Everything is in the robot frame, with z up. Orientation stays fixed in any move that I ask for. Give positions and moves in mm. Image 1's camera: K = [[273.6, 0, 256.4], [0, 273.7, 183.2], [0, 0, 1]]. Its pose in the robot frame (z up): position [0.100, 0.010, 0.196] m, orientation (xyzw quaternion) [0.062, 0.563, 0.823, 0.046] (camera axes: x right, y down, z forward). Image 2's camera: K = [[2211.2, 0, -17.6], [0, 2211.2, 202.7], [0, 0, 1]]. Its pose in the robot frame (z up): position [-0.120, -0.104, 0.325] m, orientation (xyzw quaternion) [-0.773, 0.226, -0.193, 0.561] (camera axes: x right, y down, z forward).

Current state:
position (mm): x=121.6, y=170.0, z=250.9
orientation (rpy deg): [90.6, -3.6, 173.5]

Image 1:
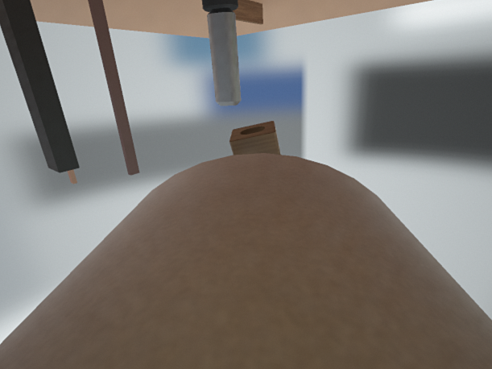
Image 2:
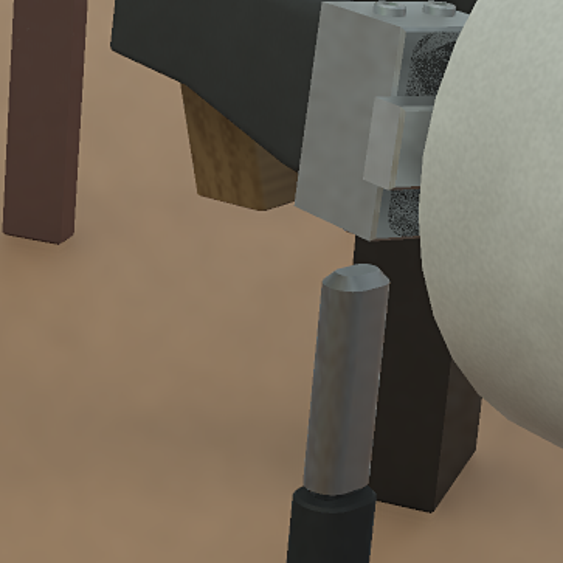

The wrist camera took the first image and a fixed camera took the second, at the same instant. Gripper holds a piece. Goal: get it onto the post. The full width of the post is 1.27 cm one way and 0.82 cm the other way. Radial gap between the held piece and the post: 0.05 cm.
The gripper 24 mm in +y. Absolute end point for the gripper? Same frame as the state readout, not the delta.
x=121.6, y=194.0, z=250.9
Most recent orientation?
[90.6, -3.6, 173.5]
